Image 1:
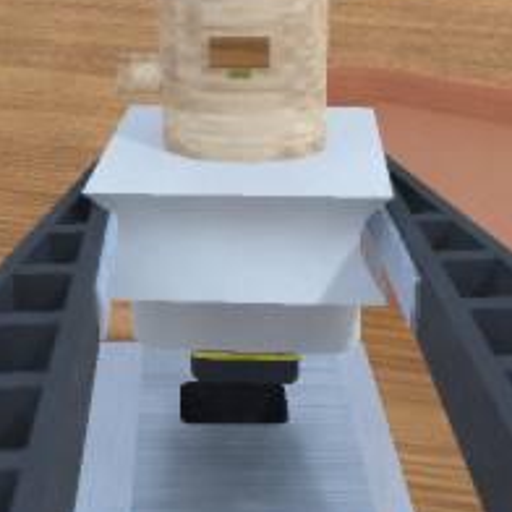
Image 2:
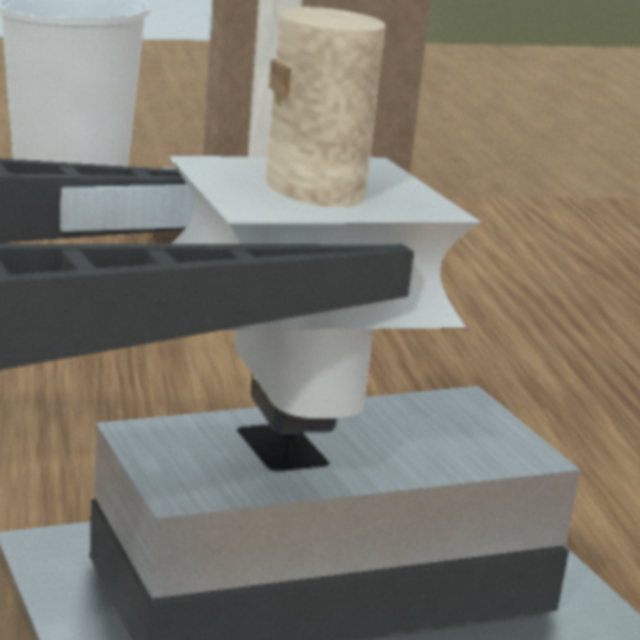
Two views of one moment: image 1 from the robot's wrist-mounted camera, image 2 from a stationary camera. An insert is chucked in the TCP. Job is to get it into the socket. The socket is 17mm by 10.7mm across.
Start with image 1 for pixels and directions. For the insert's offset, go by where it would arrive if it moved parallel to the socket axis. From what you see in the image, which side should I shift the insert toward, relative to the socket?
The left
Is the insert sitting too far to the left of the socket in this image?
No
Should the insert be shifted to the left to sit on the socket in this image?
Yes
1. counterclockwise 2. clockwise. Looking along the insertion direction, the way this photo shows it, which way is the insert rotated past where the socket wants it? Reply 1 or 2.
2
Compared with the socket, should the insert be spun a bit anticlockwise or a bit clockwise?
anticlockwise
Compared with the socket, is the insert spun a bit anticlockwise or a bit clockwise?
clockwise
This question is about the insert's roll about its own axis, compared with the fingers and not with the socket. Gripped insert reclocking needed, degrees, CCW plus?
+6°
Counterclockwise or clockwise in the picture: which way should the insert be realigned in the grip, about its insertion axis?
counterclockwise
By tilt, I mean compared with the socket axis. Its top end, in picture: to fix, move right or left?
right
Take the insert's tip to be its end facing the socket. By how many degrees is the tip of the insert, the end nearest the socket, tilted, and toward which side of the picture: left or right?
2° to the right
